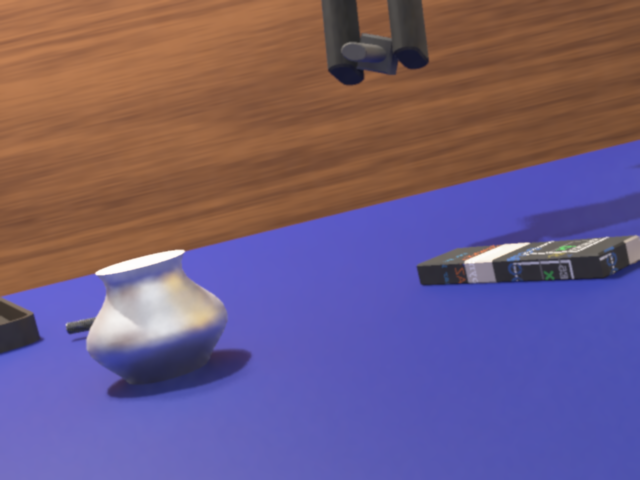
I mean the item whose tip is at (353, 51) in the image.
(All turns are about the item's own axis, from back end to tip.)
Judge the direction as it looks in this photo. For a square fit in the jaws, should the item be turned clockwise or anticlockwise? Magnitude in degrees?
Anticlockwise, 24°

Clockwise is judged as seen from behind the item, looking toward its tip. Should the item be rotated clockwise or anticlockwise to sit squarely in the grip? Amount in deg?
Clockwise, 24°

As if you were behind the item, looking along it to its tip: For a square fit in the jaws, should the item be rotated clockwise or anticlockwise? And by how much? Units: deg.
Clockwise, 24°

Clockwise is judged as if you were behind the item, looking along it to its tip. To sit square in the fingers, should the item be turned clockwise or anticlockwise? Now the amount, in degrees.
Clockwise, 24°
